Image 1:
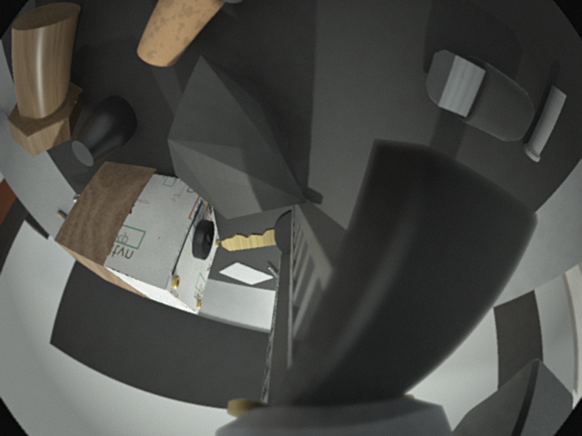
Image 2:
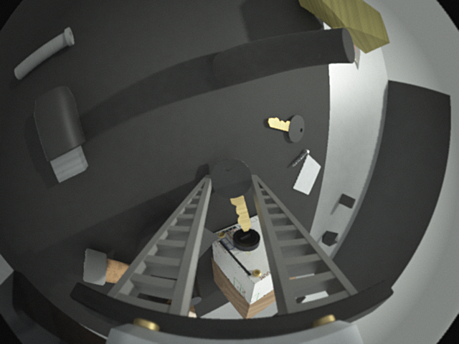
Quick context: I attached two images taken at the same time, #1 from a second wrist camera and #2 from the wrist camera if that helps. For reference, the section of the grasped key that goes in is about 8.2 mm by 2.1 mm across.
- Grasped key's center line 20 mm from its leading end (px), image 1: [264, 237]
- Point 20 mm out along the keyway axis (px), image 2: [248, 214]
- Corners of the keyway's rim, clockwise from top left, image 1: [207, 234], [210, 242], [209, 246], [206, 238]
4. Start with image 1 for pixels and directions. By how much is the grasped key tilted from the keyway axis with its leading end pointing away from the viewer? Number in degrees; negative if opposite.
-1
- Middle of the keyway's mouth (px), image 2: [246, 236]
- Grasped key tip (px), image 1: [222, 242]
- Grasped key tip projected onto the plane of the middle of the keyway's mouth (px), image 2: [245, 237]
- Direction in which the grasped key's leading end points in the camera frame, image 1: [-0.98, 0.13, -0.15]
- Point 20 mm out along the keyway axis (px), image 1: [248, 249]
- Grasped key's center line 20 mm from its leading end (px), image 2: [238, 203]
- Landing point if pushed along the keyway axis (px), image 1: [208, 239]
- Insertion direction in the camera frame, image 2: [0.00, 0.93, 0.38]
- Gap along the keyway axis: 7.0 mm
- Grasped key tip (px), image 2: [246, 230]
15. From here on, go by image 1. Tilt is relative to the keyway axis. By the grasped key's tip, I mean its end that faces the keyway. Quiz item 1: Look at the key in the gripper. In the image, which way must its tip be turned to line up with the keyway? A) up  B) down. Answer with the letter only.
A
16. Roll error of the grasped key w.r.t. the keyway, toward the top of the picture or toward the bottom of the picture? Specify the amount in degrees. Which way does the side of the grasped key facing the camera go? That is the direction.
32° up
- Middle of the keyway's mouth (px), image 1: [208, 240]
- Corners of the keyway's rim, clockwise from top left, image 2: [240, 238], [250, 233], [252, 235], [242, 240]
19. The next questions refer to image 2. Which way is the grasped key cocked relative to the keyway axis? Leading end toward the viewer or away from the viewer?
Toward
